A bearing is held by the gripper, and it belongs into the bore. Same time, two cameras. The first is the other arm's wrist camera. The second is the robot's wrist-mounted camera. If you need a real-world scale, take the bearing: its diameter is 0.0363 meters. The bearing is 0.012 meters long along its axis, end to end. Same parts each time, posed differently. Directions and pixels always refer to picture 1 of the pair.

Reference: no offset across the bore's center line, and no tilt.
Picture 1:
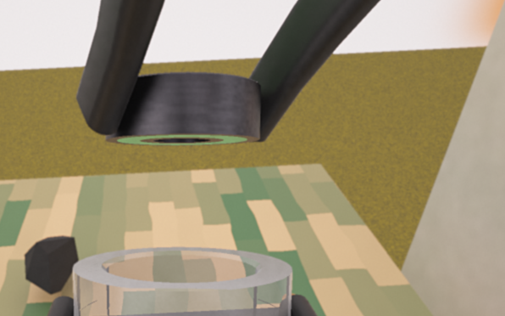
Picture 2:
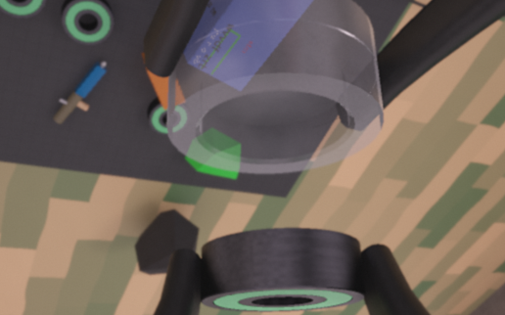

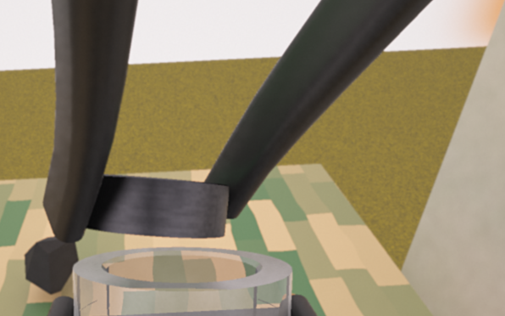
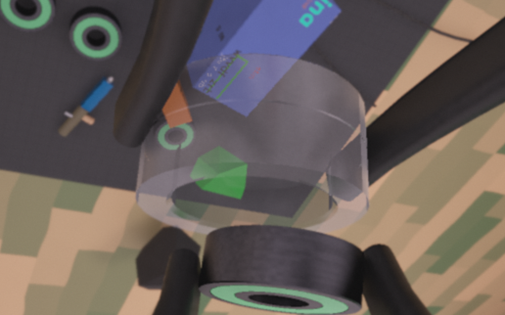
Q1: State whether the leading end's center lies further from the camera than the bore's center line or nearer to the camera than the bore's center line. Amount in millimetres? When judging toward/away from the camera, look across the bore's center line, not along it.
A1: 2 mm nearer

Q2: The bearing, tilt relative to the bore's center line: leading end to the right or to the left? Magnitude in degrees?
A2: 5 degrees left

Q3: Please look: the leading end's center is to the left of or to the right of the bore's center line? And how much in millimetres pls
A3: 8 mm left

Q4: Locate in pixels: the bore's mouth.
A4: (181, 263)
